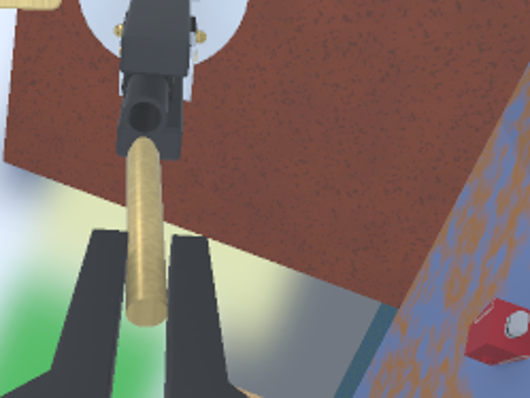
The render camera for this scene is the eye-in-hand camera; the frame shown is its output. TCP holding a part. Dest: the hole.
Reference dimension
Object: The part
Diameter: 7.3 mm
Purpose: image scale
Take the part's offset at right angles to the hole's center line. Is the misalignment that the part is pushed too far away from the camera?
Yes

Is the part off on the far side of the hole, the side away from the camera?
Yes

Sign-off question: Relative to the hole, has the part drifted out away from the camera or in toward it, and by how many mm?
Out away from the camera, 4.8 mm

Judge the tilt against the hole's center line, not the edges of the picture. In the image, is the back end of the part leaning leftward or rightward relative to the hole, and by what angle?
Rightward, 4°

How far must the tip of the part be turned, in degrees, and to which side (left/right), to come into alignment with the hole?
4 degrees, right

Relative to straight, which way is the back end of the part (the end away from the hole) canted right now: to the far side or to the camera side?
Far side

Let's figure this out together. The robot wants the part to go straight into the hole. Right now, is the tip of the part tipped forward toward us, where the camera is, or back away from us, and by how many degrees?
Forward toward us, 7 degrees.

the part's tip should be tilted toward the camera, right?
no
